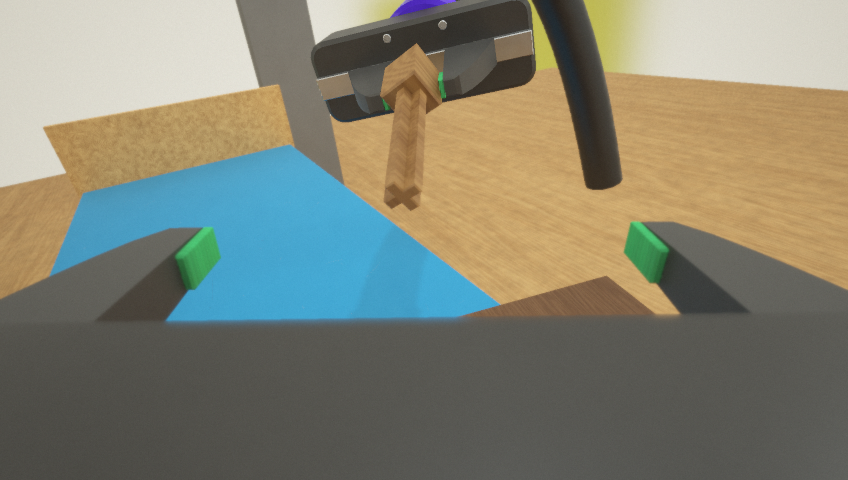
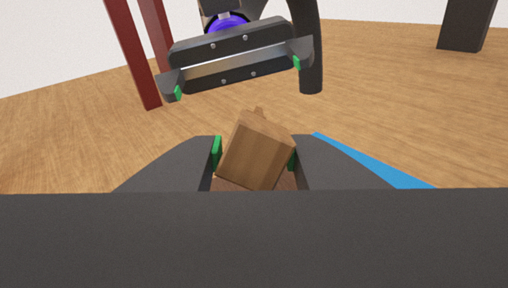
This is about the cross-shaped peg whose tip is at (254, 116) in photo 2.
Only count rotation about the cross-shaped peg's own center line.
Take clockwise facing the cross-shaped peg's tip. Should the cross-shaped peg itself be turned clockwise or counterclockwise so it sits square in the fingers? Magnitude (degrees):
Clockwise, 25°

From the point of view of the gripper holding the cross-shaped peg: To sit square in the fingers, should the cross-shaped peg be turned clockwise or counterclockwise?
Counterclockwise

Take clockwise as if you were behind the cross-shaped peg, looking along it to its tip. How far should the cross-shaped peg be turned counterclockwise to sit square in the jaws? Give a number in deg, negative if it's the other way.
25

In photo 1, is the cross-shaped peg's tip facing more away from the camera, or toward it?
Toward

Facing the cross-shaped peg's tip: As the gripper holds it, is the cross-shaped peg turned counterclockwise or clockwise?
Counterclockwise
